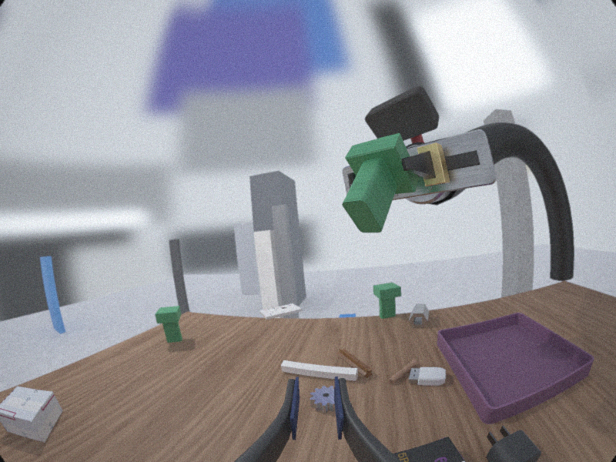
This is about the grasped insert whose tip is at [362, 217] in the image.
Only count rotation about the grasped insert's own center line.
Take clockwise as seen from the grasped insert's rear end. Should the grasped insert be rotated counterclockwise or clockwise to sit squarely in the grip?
clockwise
